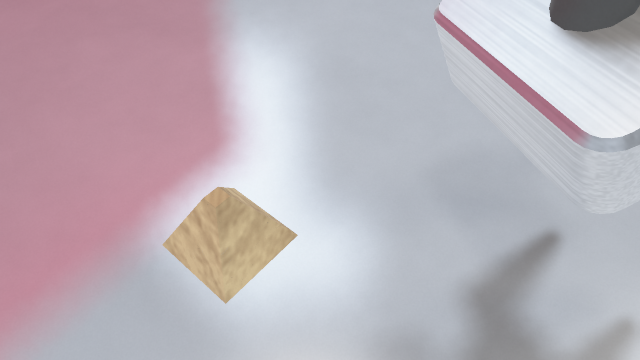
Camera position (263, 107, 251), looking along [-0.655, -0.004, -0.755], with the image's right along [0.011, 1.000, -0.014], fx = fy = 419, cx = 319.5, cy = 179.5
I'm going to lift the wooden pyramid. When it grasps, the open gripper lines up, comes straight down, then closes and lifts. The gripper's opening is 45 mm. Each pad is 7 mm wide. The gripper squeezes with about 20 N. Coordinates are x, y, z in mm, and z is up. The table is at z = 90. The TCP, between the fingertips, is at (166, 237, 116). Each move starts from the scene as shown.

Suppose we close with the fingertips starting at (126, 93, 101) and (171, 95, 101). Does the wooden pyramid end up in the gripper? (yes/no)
no

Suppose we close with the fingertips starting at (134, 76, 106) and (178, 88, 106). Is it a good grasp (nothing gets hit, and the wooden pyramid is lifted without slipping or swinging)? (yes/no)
no
